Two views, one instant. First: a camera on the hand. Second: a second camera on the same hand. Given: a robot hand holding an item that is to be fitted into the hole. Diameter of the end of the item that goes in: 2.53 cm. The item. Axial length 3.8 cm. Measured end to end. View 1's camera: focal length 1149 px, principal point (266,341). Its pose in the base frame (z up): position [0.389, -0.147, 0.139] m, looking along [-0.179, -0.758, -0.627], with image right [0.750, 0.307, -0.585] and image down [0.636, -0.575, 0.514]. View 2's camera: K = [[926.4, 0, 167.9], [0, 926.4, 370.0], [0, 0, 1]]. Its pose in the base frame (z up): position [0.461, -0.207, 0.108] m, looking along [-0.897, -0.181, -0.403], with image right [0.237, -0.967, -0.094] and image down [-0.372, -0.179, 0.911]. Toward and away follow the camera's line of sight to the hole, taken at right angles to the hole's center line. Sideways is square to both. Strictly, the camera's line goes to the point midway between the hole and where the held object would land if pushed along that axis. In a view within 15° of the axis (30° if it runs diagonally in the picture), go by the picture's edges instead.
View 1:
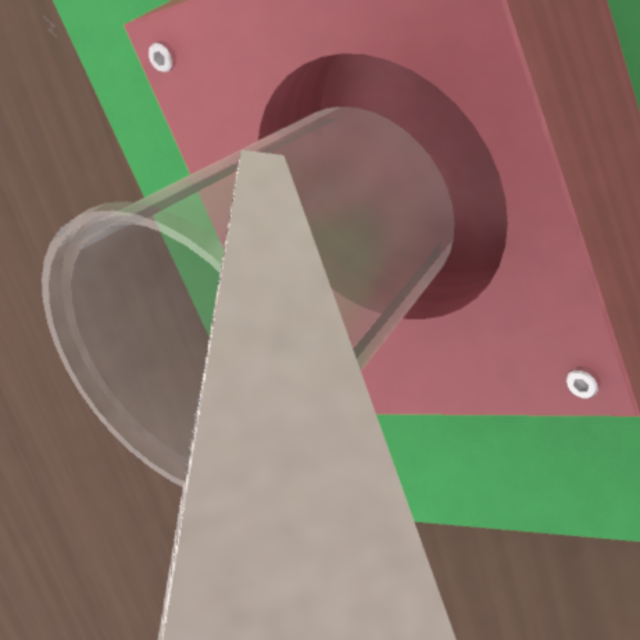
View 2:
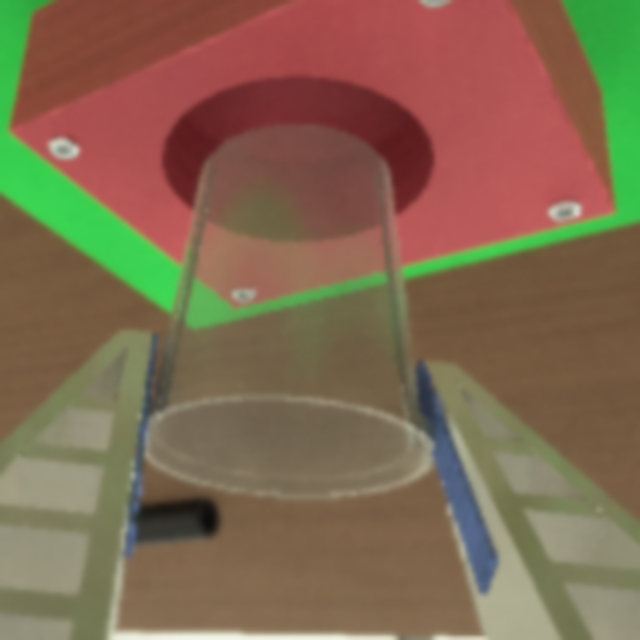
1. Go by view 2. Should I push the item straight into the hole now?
Yes. It's lined up and straight, so slide it straight in.
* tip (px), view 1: (364,202)
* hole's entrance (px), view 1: (374,193)
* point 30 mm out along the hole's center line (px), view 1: (230,312)
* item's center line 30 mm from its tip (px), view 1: (216,323)
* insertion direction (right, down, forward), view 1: [0.59, -0.51, 0.63]
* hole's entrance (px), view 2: (295,169)
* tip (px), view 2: (294,184)
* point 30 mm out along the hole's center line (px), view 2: (285,369)
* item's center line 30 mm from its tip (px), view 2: (284,388)
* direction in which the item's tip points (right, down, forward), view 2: [0.09, -0.91, 0.40]
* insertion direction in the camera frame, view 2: [0.09, -0.91, 0.40]
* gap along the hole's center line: 2 mm
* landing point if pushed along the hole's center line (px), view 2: (295,169)
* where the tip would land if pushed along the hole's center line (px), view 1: (374,193)
